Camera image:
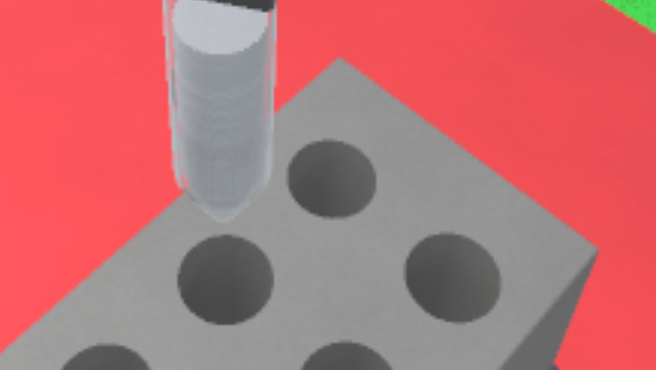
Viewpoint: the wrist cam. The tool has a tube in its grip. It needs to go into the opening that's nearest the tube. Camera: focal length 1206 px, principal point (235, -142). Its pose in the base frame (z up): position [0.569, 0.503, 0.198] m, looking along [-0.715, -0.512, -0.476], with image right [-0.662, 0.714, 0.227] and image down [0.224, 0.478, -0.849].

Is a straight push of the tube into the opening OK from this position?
Yes. It's lined up and straight, so slide it straight in.
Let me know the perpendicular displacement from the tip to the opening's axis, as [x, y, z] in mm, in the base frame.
[-0.1, 0.2, 0.0]
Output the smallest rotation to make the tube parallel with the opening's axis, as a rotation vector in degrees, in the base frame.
[0, 0, 0]
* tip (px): (223, 212)
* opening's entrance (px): (225, 278)
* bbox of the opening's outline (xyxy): [178, 235, 273, 324]
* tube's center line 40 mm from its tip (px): (220, 37)
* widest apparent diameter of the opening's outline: 96 px
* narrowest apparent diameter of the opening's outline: 89 px
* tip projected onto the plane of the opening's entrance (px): (224, 278)
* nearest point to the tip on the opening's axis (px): (225, 212)
